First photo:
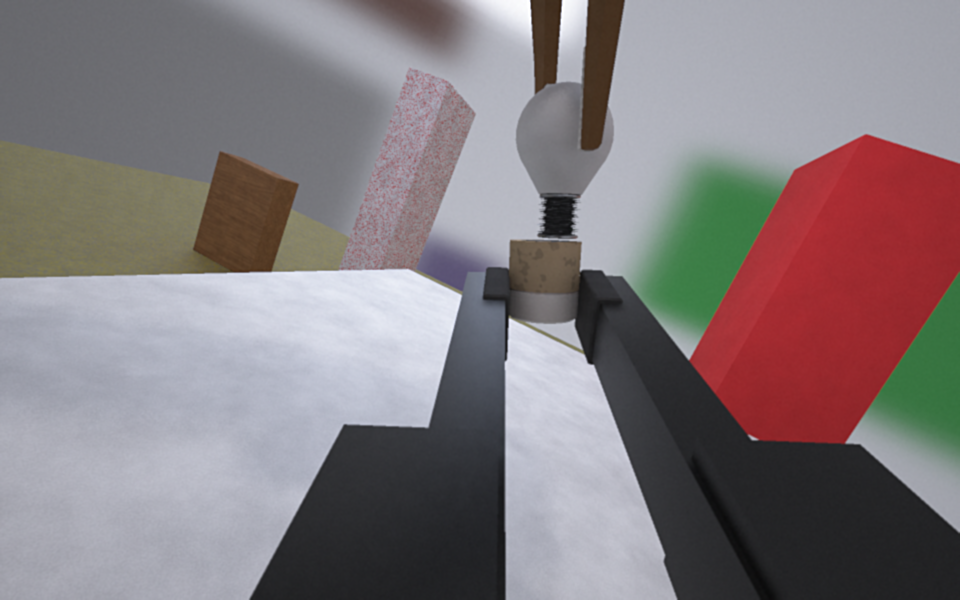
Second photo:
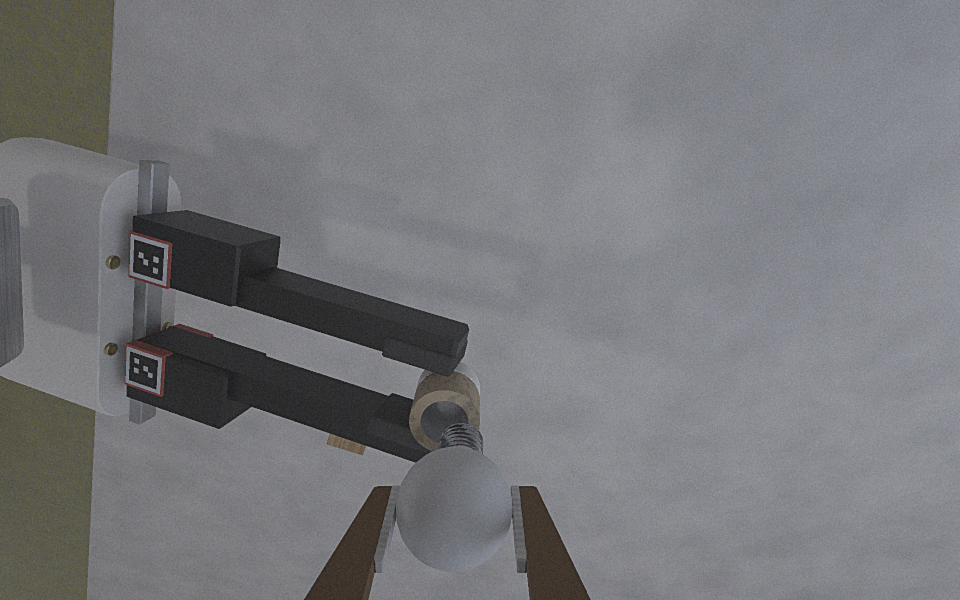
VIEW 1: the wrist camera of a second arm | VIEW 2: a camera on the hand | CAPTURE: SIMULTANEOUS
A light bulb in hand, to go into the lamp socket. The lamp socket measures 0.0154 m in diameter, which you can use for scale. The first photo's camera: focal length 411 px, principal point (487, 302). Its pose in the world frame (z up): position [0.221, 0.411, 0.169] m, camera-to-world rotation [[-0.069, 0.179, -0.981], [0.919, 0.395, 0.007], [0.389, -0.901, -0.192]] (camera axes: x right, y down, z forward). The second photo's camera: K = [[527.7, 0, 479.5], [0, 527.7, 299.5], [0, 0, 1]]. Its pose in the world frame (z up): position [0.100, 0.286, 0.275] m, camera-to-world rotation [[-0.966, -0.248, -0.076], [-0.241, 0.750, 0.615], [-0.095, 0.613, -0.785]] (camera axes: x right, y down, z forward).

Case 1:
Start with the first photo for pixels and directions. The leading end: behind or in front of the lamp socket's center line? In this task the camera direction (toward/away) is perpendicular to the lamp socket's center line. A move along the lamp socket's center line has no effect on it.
behind
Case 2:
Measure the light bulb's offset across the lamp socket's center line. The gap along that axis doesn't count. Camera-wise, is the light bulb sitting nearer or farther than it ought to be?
farther
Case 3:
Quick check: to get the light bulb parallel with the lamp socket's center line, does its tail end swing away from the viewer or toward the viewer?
away
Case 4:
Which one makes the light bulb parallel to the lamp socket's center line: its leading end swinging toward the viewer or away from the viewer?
toward
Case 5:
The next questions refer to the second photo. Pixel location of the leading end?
(461, 440)
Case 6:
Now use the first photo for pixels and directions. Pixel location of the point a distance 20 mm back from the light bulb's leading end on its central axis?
(561, 175)
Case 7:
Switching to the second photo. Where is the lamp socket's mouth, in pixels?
(444, 422)
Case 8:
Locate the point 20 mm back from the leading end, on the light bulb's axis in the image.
(457, 478)
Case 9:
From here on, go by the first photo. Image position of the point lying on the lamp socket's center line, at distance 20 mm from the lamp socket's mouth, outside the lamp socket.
(548, 175)
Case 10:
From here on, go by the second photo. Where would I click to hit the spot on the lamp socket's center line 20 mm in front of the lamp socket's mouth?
(440, 458)
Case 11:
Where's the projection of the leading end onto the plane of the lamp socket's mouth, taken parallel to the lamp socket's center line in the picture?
(462, 438)
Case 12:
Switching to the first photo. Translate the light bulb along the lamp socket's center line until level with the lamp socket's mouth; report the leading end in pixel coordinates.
(557, 240)
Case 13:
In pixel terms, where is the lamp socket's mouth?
(545, 240)
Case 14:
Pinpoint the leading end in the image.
(557, 237)
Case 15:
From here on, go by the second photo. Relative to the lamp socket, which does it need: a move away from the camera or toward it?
toward
